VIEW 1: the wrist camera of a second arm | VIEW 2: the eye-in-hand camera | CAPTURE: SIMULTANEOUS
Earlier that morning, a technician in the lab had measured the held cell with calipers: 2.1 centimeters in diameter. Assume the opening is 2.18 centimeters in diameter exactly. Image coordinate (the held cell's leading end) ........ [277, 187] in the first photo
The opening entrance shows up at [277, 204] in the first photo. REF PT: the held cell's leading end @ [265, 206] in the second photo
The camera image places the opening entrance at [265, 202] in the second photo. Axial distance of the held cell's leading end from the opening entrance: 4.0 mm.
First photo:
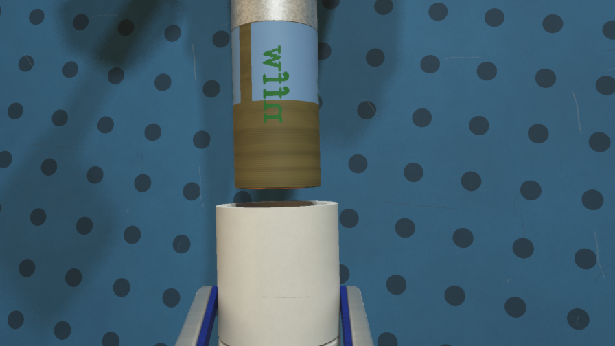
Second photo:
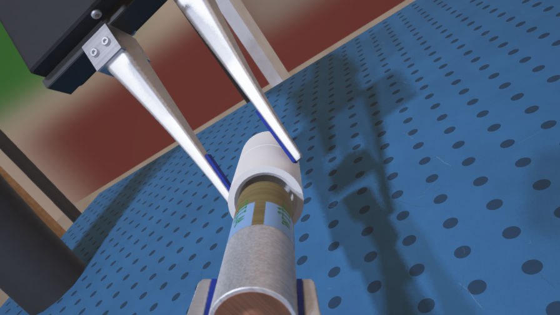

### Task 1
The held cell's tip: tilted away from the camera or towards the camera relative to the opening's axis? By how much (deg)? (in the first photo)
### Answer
0°
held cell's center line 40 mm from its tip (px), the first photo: [274, 24]
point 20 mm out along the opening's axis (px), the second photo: [263, 224]
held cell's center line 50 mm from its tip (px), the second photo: [257, 279]
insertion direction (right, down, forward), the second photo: [0.01, -0.29, 0.96]
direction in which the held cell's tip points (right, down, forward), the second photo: [0.01, -0.29, 0.96]
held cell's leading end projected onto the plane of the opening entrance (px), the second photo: [265, 202]
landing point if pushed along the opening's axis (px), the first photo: [278, 204]
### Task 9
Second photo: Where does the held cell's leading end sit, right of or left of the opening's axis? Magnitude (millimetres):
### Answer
left, 0.1 mm
